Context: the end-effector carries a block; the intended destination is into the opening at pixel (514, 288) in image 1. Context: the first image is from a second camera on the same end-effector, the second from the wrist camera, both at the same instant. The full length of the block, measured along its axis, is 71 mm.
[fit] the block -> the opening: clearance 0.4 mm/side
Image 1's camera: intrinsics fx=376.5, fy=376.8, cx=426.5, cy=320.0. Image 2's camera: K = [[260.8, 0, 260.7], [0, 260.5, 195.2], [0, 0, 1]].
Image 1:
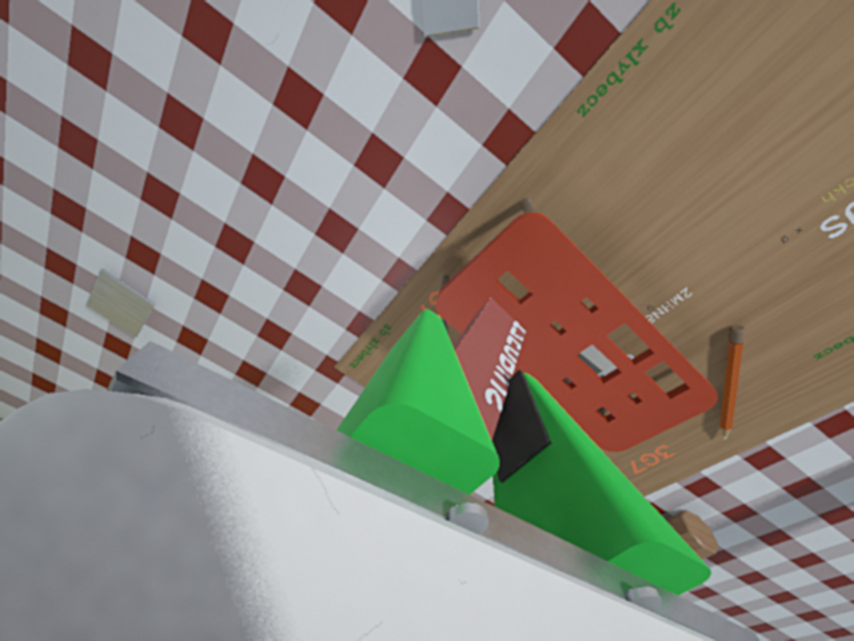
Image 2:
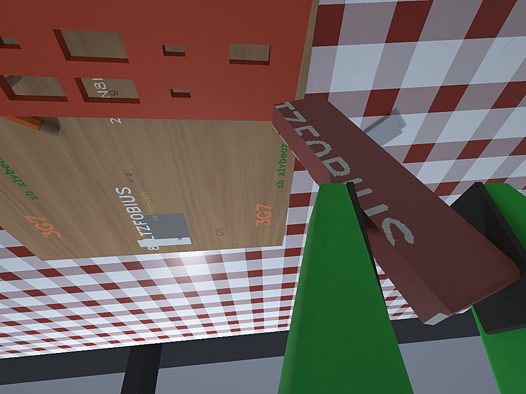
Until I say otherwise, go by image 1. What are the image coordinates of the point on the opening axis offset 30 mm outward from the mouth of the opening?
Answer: (519, 319)
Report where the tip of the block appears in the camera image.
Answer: (501, 319)
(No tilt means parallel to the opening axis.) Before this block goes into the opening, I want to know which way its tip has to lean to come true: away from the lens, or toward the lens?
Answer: Toward the lens
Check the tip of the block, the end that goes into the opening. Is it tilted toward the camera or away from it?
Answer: Away from it
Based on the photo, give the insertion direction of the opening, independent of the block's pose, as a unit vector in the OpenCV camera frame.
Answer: [0.12, -0.53, 0.84]
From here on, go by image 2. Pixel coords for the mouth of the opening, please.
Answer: (249, 54)
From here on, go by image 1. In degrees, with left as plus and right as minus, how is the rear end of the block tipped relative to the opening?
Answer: +10°
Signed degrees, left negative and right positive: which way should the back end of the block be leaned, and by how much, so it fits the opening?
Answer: +10°
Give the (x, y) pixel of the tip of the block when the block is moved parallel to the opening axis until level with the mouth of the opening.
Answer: (497, 270)
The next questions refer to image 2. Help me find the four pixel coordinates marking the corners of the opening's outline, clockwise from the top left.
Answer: (229, 43), (271, 45), (269, 65), (229, 63)
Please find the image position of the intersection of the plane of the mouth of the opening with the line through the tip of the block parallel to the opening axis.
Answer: (278, 58)
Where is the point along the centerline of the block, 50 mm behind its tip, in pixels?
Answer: (395, 215)
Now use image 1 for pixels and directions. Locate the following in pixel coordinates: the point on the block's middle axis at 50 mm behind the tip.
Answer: (471, 380)
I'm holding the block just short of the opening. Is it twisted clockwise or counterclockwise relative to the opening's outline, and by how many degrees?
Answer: Counterclockwise, 4 degrees.
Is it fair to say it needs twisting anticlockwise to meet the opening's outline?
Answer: No
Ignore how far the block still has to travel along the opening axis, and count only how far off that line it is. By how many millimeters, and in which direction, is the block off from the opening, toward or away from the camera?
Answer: 11 mm toward the camera
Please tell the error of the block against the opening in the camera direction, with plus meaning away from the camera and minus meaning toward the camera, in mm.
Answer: -11 mm
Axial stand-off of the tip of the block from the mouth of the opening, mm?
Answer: 47 mm
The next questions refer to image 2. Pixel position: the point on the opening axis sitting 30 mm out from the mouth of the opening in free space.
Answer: (254, 83)
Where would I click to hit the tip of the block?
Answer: (295, 109)
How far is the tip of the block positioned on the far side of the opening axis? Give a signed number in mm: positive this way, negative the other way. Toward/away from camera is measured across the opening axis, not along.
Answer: 5
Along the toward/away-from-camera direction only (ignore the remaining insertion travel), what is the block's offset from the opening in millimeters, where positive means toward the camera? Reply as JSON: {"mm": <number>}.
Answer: {"mm": -5}
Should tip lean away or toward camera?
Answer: away
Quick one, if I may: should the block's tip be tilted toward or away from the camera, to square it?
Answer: Away
